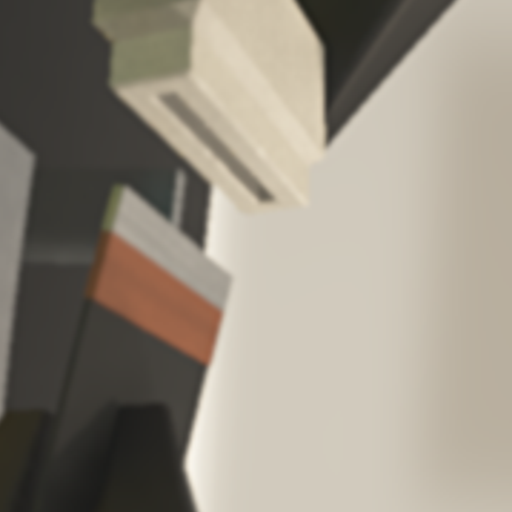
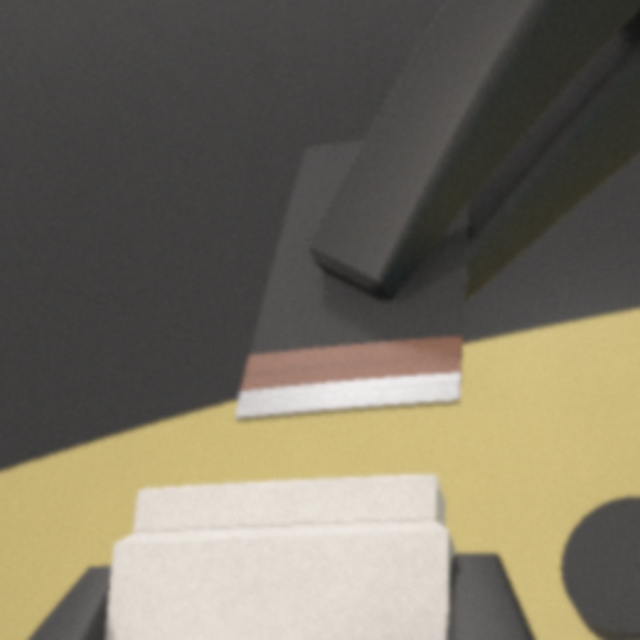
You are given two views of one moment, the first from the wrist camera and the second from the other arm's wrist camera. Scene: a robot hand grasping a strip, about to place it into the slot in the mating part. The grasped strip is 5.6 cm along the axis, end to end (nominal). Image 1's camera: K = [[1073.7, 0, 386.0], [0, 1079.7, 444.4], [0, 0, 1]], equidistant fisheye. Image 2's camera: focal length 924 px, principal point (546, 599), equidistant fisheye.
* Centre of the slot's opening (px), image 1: (221, 154)
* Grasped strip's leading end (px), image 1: (180, 236)
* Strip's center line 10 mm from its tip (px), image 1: (154, 335)
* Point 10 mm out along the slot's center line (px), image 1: (219, 244)
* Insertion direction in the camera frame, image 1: [-0.04, -0.99, 0.17]
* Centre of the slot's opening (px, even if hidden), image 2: (290, 492)
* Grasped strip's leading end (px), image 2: (344, 410)
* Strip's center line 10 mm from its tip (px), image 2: (353, 348)
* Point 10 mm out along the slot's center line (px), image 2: (296, 410)
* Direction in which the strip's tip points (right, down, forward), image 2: [0.02, 0.88, -0.47]
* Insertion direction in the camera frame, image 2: [0.02, 0.97, -0.23]
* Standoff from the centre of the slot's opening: 11 mm
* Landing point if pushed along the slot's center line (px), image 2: (339, 496)
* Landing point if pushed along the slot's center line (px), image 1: (183, 137)

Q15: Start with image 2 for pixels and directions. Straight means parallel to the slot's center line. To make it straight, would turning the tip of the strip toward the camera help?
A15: No

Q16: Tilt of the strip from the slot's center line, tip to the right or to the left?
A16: Left

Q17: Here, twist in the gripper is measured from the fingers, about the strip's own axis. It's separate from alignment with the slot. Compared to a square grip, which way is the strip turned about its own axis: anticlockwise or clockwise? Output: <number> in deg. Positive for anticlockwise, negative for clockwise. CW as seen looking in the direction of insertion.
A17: 11

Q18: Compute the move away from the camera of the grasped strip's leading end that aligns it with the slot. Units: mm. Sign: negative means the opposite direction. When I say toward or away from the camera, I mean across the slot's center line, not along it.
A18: 0

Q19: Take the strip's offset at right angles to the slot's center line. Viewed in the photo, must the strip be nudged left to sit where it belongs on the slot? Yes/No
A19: Yes

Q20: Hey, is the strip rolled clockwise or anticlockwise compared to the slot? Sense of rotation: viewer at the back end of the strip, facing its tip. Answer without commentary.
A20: Clockwise
